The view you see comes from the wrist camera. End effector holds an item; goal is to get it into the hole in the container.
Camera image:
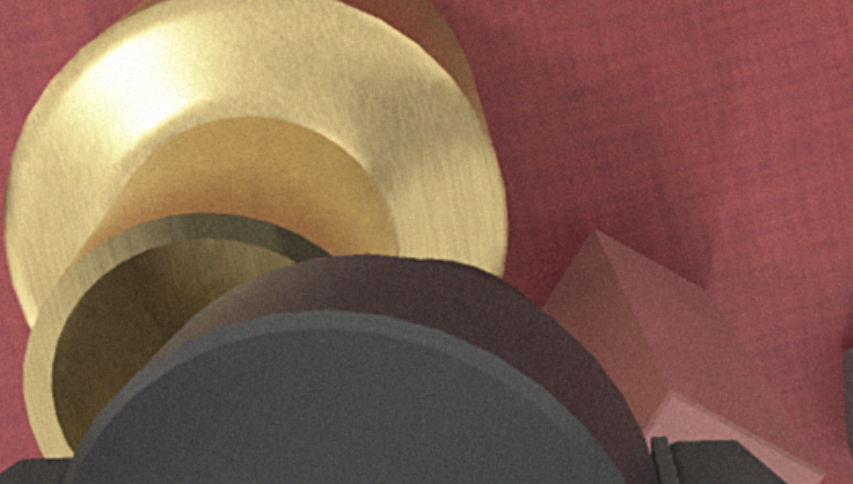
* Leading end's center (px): [435, 388]
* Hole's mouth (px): [211, 387]
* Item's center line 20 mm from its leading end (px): [398, 480]
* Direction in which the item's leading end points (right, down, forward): [0.14, -0.18, 0.97]
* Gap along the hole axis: 4.3 mm
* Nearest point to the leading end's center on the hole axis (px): [206, 406]
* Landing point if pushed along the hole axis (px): [433, 370]
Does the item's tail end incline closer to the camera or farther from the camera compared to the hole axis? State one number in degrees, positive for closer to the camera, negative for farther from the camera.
1.1
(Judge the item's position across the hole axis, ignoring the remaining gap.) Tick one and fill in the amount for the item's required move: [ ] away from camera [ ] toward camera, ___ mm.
Away from camera, 4.6 mm
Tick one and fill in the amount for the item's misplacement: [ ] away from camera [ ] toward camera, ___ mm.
Toward camera, 4.6 mm
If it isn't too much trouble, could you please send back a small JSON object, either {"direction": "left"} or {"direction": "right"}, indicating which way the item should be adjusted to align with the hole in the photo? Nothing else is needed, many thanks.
{"direction": "left"}
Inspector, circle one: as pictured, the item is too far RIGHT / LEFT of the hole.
Right
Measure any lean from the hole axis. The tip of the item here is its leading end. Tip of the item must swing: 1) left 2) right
1
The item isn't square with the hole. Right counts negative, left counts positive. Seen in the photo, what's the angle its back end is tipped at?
11.8°
